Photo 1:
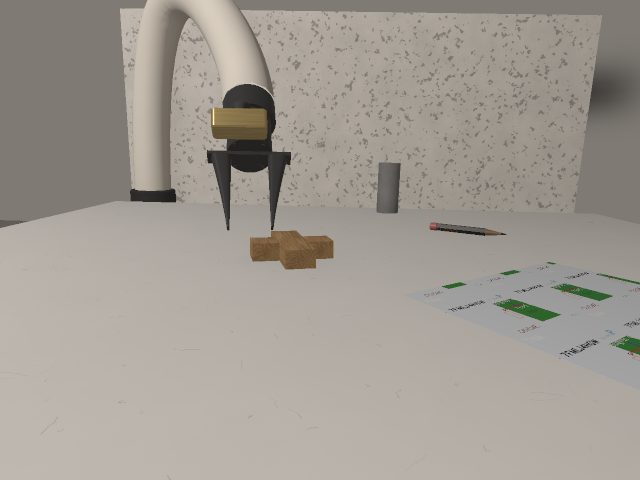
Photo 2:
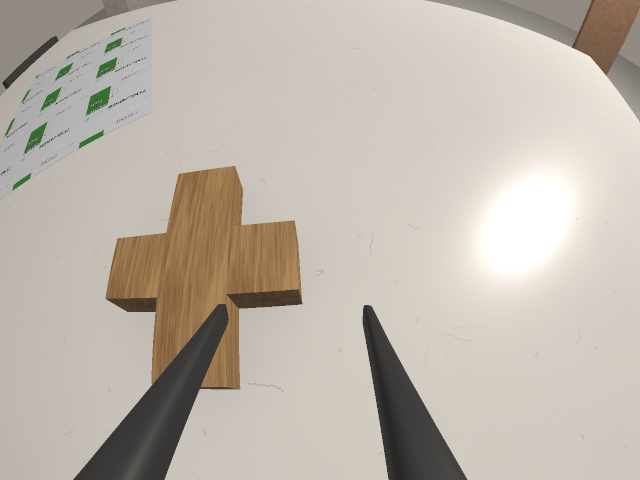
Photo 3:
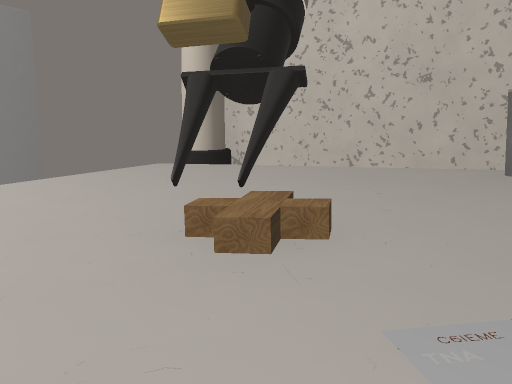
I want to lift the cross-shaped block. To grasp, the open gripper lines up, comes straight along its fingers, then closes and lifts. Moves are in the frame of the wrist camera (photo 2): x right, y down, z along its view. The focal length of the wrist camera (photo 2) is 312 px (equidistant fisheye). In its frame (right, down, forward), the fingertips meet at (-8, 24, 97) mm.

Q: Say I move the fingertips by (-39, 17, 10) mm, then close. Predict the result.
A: It's held firmly, and lifts cleanly.

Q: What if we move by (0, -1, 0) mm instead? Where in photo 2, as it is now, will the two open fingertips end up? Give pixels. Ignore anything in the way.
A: (227, 309) and (362, 310)

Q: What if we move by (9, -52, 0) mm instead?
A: (254, 153) and (389, 152)

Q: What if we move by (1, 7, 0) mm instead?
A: (231, 334) and (364, 335)

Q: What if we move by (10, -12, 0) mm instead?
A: (256, 276) and (394, 275)

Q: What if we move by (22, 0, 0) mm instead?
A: (293, 314) and (427, 311)
